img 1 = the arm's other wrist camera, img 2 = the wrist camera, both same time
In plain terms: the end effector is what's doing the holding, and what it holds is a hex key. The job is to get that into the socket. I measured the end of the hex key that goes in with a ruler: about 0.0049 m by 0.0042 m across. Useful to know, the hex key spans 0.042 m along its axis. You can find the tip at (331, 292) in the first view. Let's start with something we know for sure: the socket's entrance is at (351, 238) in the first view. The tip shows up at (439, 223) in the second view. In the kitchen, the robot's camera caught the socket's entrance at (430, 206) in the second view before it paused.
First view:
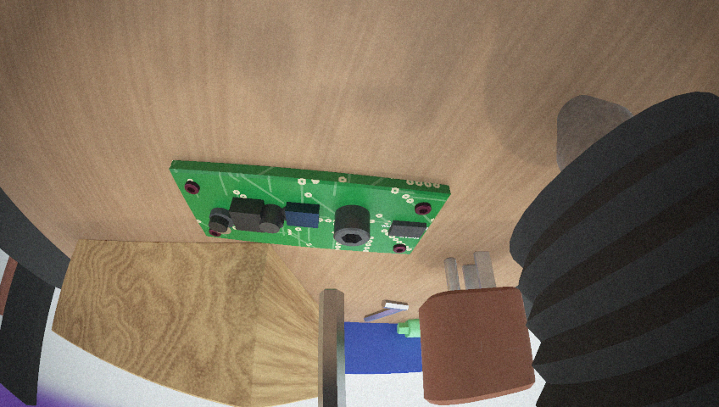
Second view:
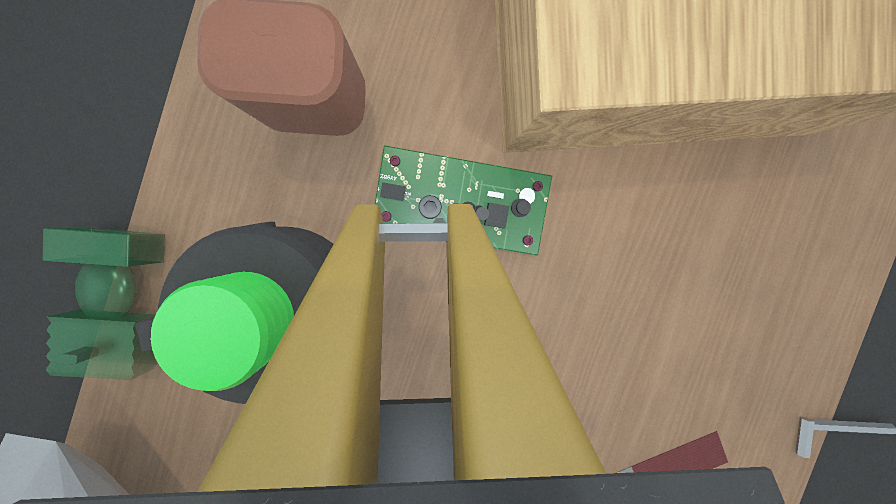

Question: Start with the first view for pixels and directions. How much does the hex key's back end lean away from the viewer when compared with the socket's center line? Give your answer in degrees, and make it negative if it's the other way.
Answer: -4

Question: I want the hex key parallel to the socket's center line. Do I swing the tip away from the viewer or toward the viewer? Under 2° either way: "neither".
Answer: Toward

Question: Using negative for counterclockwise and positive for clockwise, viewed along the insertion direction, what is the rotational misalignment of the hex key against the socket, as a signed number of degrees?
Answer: -10°

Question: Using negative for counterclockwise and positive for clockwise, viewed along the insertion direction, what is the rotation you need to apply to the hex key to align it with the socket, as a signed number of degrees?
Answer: +10°

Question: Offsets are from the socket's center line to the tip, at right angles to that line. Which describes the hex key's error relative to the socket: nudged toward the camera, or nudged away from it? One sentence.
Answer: It's nudged toward the camera.

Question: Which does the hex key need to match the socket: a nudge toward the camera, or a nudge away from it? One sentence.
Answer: It needs a nudge away from the camera.

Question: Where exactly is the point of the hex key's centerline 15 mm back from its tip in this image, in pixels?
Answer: (331, 368)

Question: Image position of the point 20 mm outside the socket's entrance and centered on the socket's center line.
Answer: (350, 320)

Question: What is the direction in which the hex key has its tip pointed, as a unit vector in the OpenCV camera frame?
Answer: [-0.05, -0.79, 0.62]

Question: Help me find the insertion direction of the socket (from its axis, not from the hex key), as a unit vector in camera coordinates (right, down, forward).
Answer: [-0.01, -0.82, 0.57]

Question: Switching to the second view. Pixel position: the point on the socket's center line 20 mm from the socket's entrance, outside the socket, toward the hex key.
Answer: (429, 203)

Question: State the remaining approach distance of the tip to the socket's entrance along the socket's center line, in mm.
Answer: 15.7 mm

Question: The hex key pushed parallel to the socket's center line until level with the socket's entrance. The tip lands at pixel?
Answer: (438, 224)

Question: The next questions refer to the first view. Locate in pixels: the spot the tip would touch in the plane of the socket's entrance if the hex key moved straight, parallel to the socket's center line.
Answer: (335, 224)
